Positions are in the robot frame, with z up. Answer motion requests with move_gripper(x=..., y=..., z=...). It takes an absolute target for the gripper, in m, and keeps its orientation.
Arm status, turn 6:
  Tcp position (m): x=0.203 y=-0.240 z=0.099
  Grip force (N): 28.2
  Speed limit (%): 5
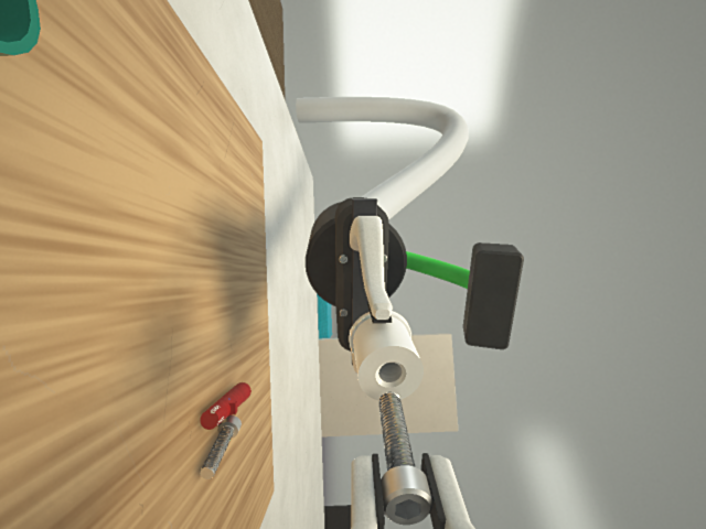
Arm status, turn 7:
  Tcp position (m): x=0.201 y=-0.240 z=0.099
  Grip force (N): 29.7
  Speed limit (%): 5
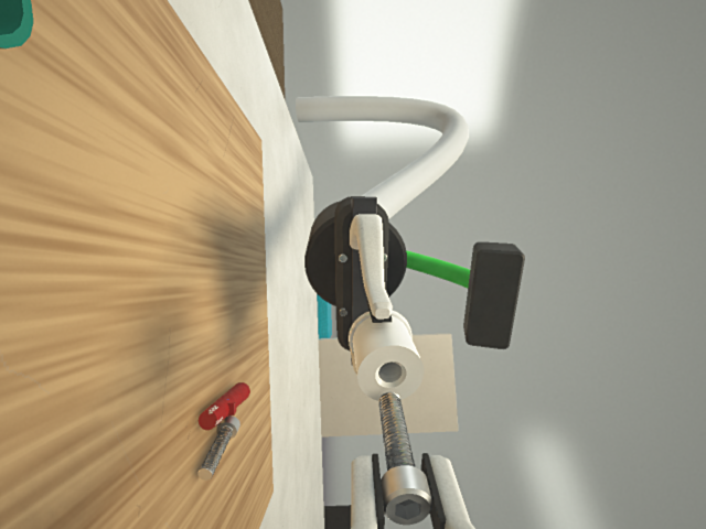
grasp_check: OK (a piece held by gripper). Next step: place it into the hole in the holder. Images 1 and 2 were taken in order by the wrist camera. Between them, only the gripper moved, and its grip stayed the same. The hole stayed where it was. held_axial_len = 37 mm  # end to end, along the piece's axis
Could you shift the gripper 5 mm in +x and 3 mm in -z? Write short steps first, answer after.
Now at x=0.201 y=-0.240 z=0.099
Move by x=0.005 y=0.000 z=-0.003
x: 0.201 + 0.005 = 0.206
y: -0.240 + 0.000 = -0.240
z: 0.099 - 0.003 = 0.096
=> move_gripper(x=0.206, y=-0.240, z=0.096)
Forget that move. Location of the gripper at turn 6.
x=0.203 y=-0.240 z=0.099
